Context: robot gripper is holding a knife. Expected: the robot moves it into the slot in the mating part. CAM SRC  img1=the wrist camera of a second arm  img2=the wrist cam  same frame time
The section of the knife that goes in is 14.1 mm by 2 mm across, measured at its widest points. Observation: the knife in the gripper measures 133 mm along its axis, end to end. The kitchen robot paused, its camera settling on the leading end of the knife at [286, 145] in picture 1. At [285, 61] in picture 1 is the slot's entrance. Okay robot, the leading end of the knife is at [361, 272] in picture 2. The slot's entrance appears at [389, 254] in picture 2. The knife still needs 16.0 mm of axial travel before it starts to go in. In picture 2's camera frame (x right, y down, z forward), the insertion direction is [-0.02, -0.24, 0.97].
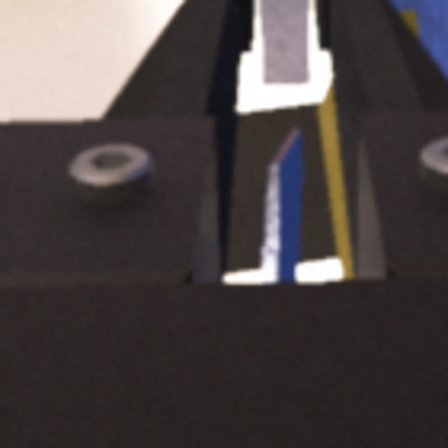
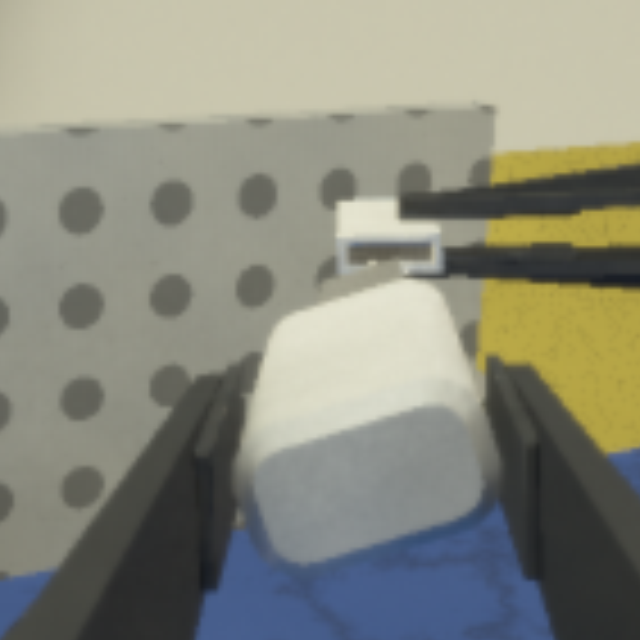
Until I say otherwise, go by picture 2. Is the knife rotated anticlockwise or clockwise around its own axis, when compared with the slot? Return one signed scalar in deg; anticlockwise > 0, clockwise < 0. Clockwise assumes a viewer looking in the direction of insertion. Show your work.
Across its tip, its midline runs from [323, 283] to [398, 260]
Matched to the slot, that would run from [321, 273] to [400, 270]
So it's rolled about 16° anticlockwise
Answer: 16
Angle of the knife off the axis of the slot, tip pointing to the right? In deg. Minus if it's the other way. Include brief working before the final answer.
Tip at [361, 272]
50 mm back along its center line: [362, 322]
If it were straight, that would be at [362, 341]
The difference has a component of 0.4 px to the right
At about 7.07 px/mm, that's 0.4 / 7.07 = 0.1 mm
Its tail end leans asin(0.1 / 50) = 0° that way
Answer: 0
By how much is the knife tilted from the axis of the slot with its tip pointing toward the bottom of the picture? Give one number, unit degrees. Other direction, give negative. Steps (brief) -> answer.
Tip at [361, 272]
50 mm back along its center line: [362, 322]
If it were straight, that would be at [362, 341]
The difference has a component of 18.2 px toward the top of the picture
At about 6.92 px/mm, that's 18.2 / 6.92 = 2.6 mm
Its tail end leans asin(2.6 / 50) = 3° that way, so its tip points toward the bottom of the picture
Answer: 3
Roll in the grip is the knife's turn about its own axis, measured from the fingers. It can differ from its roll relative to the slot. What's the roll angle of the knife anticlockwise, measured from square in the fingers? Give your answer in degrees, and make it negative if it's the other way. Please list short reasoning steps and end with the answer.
Across its tip, its midline runs from [323, 283] to [398, 260]
Square in the fingers, that would run from [321, 273] to [400, 270]
So it's rolled about 16° anticlockwise
Answer: 16
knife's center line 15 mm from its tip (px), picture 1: [283, 233]
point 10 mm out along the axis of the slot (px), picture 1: [286, 124]
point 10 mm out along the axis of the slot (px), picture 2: [390, 265]
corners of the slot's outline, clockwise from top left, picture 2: [347, 246], [431, 244], [431, 262], [347, 265]
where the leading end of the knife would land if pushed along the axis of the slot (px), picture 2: [360, 255]
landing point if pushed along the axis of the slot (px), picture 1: [285, 49]
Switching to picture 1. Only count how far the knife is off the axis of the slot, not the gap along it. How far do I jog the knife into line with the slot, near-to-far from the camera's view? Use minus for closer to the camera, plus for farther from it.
-5.2 mm
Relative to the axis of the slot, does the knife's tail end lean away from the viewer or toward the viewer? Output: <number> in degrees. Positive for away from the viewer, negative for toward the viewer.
0
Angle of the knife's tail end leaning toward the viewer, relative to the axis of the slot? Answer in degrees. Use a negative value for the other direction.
0
